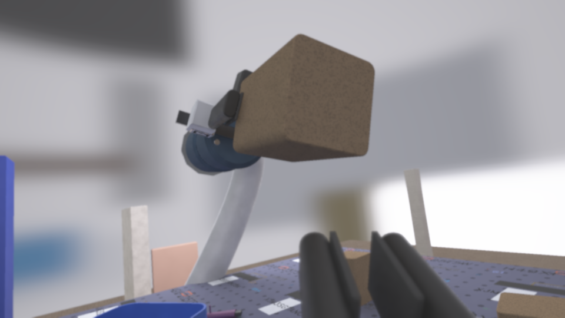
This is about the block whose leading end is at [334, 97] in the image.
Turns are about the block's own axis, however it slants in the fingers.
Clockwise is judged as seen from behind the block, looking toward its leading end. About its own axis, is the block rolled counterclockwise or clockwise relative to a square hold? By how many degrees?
clockwise, 6.2°

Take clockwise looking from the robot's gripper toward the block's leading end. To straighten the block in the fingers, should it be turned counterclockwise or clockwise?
counterclockwise
